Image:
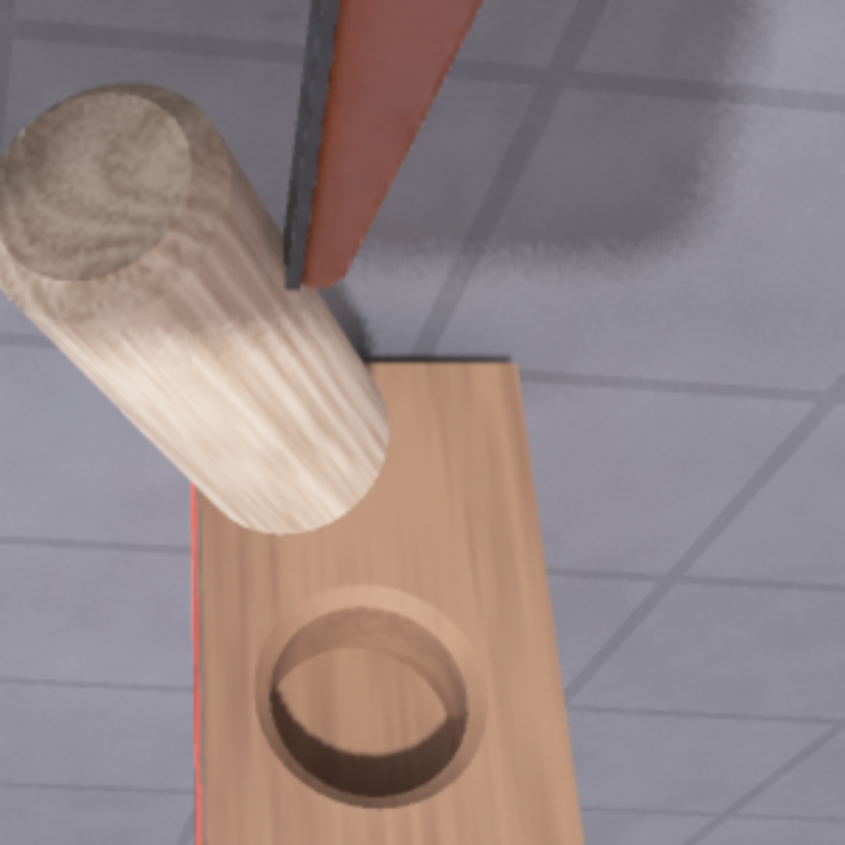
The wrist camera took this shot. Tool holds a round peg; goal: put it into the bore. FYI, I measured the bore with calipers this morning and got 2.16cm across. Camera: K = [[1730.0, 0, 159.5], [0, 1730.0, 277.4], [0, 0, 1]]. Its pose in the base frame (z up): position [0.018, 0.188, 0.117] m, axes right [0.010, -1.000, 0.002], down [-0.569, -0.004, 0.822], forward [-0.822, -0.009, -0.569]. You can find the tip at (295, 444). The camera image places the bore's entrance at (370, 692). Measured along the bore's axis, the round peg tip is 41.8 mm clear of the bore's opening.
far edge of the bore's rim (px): (388, 603)
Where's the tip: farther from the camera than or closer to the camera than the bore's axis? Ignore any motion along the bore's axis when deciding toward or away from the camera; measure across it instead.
farther
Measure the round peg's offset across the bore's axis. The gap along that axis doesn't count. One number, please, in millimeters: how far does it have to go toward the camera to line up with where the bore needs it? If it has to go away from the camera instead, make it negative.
+4.2 mm
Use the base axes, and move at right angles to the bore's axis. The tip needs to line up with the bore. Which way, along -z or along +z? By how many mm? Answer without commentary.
7.2 mm +z
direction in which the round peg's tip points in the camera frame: [0.33, 0.42, 0.84]
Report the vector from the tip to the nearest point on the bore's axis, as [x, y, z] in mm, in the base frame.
[0.0, -10.9, 7.2]
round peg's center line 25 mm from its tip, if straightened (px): (319, 288)
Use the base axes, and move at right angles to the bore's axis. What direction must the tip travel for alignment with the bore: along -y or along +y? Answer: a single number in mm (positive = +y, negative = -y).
-10.9
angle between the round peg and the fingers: 21.5°
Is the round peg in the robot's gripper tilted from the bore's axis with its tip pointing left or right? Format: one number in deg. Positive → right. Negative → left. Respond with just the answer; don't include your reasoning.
+17.4
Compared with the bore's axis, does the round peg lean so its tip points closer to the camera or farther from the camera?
farther
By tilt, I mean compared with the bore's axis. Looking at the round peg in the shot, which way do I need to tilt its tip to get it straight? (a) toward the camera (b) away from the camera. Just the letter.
a
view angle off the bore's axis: 22.4°
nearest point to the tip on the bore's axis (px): (422, 516)
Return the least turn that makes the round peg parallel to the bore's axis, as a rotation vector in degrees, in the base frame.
[0, 8, -20]
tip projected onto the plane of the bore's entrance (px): (267, 630)
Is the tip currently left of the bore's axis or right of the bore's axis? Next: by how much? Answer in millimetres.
12.3 mm left
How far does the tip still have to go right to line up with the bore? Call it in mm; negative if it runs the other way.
+12.3
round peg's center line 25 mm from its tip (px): (210, 336)
